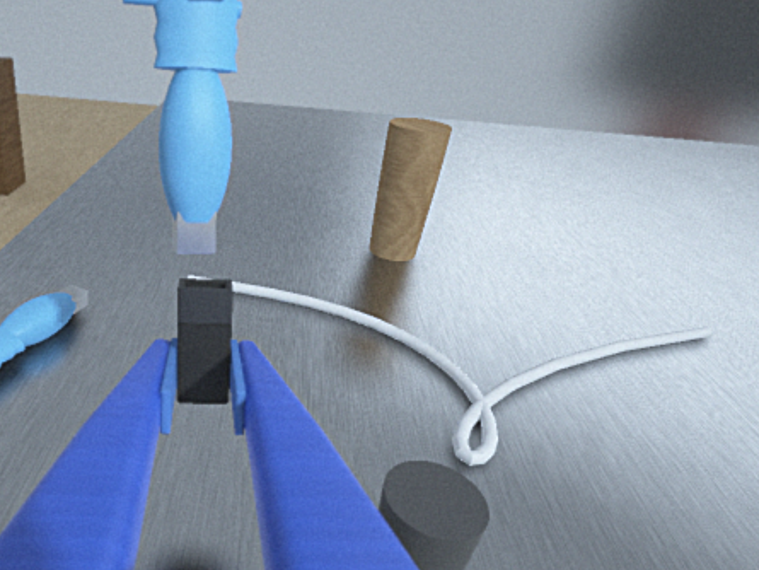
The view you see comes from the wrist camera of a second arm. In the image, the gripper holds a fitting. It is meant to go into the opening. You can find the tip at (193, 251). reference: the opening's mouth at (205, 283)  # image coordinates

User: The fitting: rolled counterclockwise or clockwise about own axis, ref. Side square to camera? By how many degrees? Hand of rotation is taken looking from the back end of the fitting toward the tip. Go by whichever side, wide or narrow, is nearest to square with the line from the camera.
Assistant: Counterclockwise, 13°

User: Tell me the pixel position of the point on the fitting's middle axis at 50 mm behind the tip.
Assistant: (196, 71)

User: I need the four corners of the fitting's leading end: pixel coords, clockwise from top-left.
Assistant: (172, 249), (207, 248), (214, 253), (178, 254)

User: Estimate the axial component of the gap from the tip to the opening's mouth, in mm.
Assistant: 9.2 mm

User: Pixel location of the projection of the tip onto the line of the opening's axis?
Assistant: (206, 253)

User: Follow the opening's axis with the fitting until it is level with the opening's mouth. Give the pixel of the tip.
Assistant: (192, 282)
